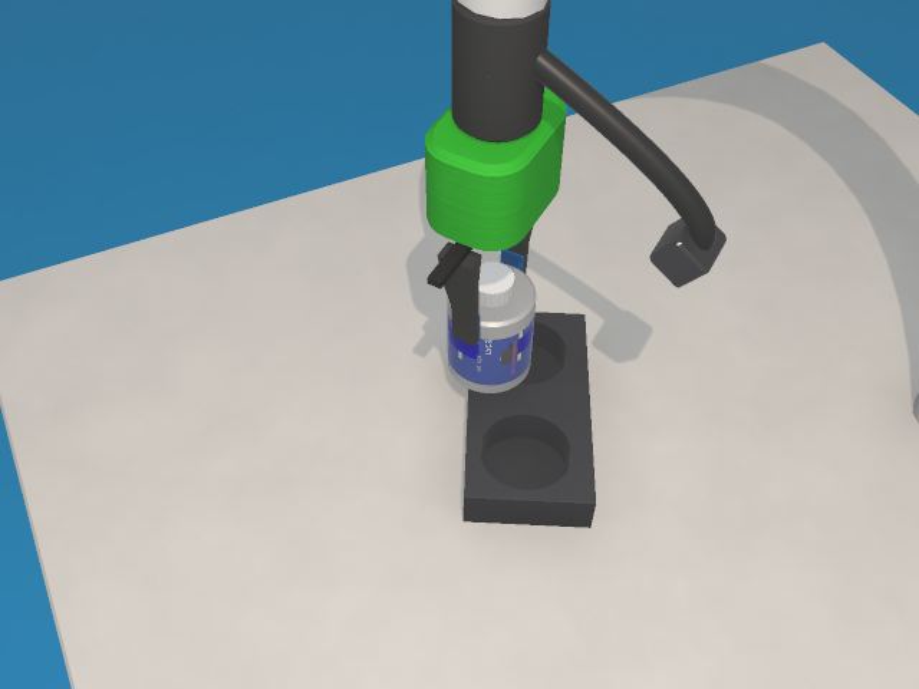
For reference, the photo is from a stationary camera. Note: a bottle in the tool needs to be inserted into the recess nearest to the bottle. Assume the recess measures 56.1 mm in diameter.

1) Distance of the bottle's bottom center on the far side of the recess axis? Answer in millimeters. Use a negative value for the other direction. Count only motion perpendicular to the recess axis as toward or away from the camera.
-13
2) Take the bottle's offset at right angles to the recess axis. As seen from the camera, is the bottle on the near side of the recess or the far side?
near
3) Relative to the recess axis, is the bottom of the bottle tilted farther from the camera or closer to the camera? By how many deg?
Farther, 1°
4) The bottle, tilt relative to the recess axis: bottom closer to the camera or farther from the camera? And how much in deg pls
Farther, 1°
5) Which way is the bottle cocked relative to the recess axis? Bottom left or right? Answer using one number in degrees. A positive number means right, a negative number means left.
+1
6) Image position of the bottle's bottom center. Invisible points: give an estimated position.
x=489, y=362
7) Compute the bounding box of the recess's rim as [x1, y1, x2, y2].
[482, 320, 567, 384]
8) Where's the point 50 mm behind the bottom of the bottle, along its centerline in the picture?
x=490, y=311
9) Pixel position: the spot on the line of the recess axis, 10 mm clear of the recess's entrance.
x=526, y=341
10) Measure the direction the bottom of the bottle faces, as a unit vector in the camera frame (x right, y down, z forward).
[0.01, 0.66, 0.76]
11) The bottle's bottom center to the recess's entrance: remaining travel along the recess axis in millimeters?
1 mm
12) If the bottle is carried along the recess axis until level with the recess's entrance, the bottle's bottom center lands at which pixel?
x=489, y=363
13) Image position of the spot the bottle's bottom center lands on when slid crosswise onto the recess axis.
x=525, y=350
